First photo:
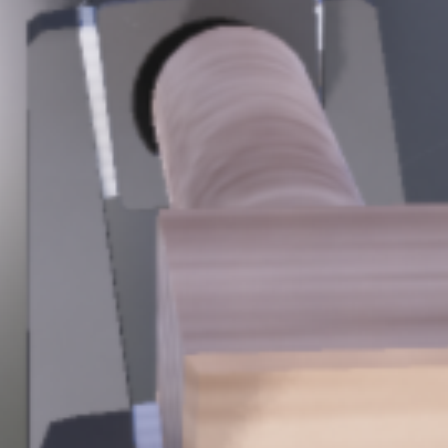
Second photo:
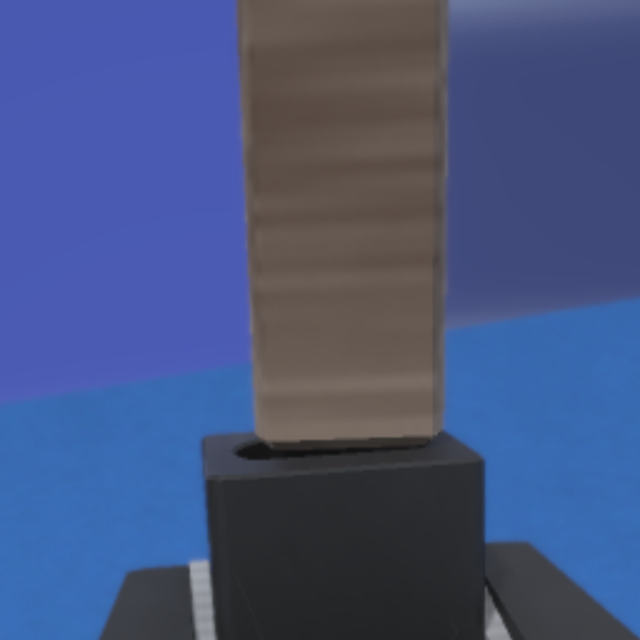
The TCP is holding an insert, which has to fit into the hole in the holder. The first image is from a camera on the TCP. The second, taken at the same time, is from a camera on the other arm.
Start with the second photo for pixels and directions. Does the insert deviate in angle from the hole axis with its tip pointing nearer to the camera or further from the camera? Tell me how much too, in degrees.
Further, 2°

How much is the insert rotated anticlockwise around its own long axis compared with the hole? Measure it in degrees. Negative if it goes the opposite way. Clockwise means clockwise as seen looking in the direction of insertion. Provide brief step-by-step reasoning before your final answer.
Across its tip, its midline runs from (267, 442) to (431, 436)
Matched to the hole, that would run from (267, 443) to (430, 434)
So it's rolled about 6° clockwise
=> -6

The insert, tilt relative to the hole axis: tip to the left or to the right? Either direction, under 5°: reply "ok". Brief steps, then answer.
Tip at (349, 439)
30 mm back along its center line: (343, 129)
If it were straight, that would be at (337, 130)
The difference has a component of 5.7 px to the right
At about 10.44 px/mm, that's 5.7 / 10.44 = 0.5 mm
Its back end leans asin(0.5 / 30) = 1° that way, so its tip points to the left
=> ok

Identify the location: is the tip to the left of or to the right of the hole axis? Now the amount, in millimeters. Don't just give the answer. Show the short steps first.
Tip at (349, 439), hole at (329, 444)
Gap along the axis ≈ 0.5 mm
Pushed straight in, it lands at (349, 443)
Its miss has a component of 19.5 px to the right
Scale that way ≈ 9.6 px/mm
Offset = 19.5 / 9.6 = 2.0 mm
=> Right, 2.0 mm
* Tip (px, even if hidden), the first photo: (231, 101)
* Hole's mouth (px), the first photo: (214, 101)
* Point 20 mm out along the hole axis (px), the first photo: (230, 158)
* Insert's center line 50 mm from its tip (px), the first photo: (289, 289)
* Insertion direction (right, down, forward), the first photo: [-0.08, -0.55, 0.83]
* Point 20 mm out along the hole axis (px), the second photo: (321, 245)
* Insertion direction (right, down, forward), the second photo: [0.06, 0.95, 0.29]
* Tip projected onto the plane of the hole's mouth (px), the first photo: (230, 100)
